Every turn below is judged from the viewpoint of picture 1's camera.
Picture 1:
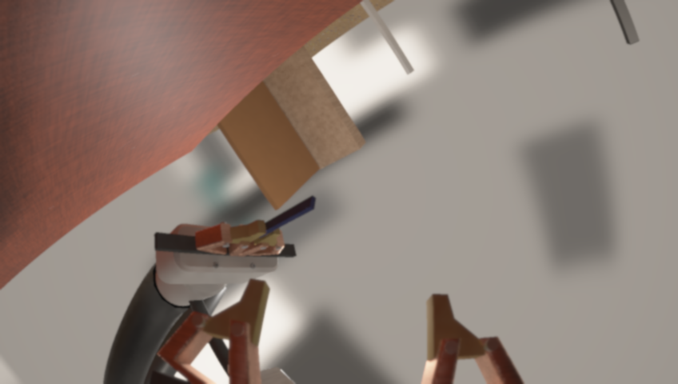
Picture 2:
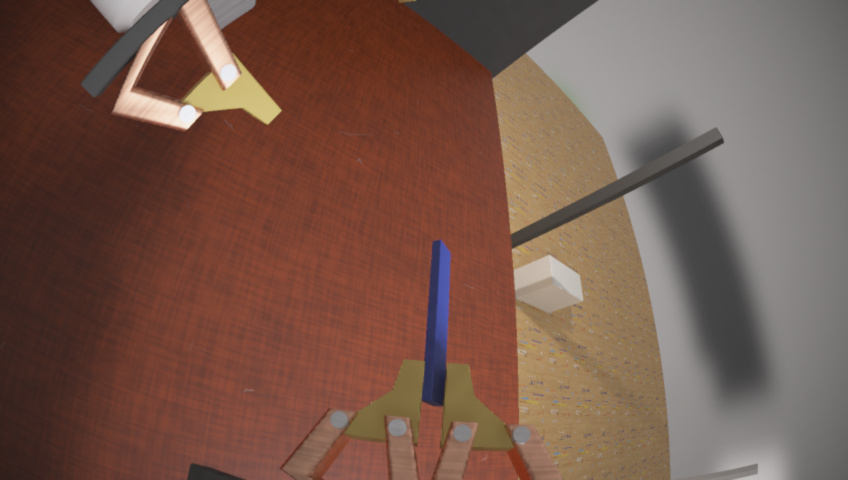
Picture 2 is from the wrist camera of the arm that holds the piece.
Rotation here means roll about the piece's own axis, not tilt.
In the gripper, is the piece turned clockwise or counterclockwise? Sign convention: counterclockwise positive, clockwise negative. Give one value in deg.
-25.8
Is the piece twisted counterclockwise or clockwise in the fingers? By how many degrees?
25.8° clockwise
